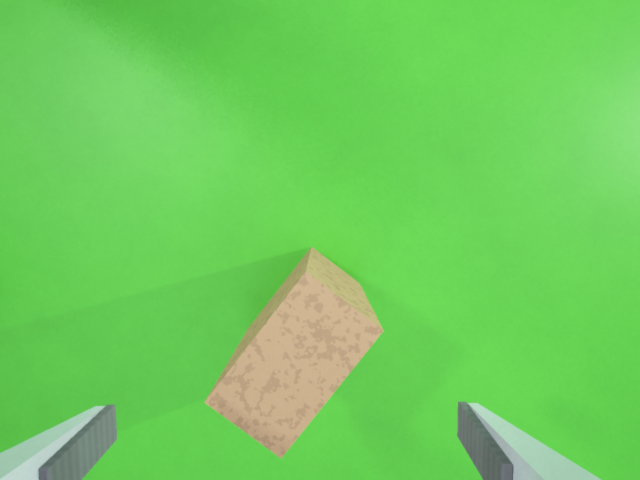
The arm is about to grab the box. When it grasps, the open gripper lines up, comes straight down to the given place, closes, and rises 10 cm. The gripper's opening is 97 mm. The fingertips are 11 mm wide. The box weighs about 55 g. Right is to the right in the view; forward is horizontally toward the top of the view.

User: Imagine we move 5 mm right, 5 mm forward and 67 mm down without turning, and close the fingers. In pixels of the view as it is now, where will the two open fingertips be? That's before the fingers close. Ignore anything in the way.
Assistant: (201, 332) and (418, 330)

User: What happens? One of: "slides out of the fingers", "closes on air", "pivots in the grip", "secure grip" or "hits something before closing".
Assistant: secure grip
